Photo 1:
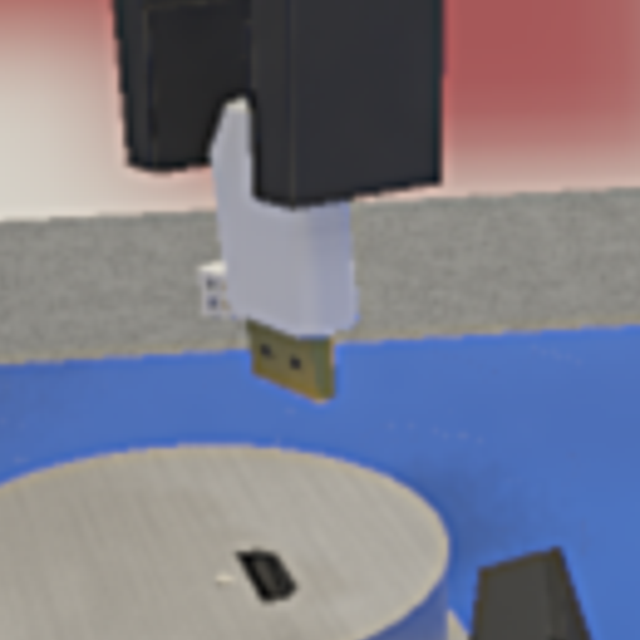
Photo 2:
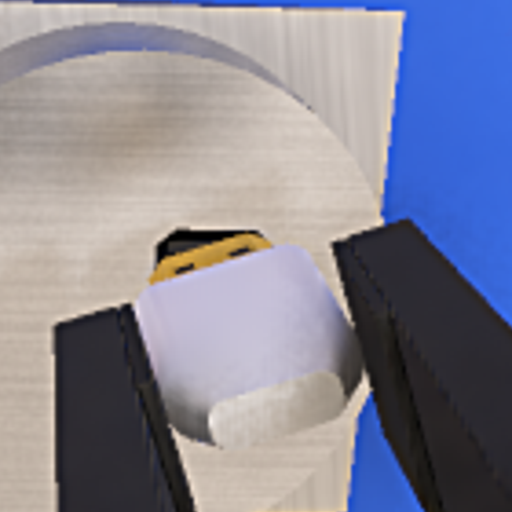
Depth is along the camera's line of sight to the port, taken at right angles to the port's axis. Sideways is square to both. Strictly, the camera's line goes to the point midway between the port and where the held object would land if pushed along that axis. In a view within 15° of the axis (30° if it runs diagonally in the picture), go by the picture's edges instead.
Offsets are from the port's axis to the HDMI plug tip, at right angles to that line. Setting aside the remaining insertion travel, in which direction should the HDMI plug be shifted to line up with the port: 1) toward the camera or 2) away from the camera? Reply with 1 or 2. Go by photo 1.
1

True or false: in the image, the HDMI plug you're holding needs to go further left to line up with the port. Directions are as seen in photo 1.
True

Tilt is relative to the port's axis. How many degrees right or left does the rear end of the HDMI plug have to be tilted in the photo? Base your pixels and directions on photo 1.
4° right.

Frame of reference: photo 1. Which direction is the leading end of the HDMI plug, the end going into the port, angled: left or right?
right

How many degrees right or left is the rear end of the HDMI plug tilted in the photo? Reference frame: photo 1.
4° left.

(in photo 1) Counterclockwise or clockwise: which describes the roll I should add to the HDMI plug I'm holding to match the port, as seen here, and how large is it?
Clockwise, 20°.

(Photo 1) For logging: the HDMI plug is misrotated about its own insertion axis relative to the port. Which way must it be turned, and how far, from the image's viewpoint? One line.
clockwise 20 degrees

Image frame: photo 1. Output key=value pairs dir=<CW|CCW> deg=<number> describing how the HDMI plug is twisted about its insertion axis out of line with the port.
dir=CCW deg=20
